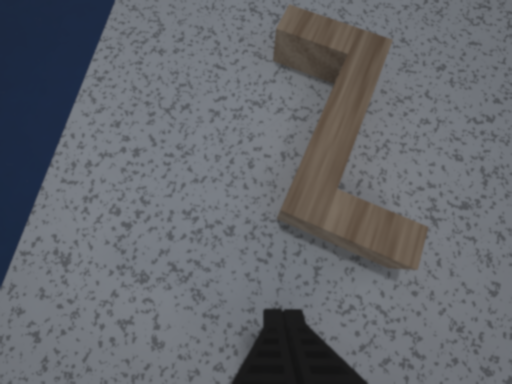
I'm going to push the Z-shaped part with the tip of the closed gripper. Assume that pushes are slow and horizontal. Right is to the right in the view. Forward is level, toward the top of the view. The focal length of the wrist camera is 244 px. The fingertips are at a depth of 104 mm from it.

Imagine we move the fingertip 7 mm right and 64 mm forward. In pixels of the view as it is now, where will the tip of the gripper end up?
(291, 178)

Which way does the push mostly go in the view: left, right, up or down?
up

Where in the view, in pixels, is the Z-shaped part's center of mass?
(335, 127)

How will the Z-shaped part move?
It slides, and turns clockwise by about 5° (seen from above).
